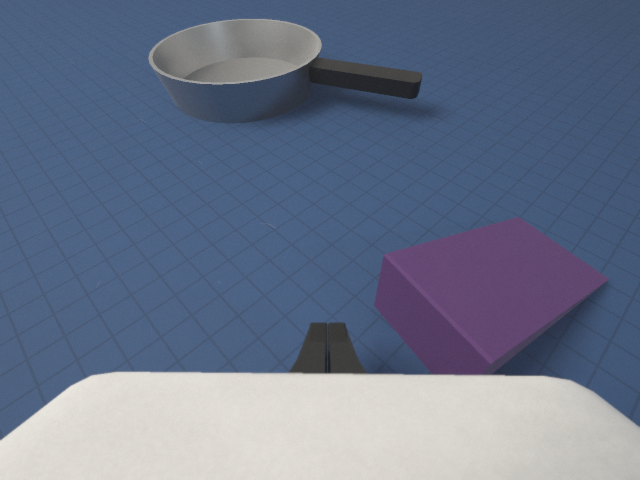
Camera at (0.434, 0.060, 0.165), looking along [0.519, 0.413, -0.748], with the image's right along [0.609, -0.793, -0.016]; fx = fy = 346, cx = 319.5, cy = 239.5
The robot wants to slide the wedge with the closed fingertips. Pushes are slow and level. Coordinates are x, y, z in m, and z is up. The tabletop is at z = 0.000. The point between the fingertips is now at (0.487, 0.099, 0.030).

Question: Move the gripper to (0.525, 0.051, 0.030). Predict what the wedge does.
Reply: It slides, and turns counterclockwise by about 15° (seen from above).

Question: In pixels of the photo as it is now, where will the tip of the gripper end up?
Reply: (474, 331)

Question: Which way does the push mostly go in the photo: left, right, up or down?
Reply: right

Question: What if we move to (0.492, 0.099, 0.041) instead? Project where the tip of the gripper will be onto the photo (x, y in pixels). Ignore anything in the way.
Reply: (334, 313)

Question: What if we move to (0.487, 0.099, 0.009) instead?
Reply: (326, 356)

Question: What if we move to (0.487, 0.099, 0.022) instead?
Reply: (327, 342)
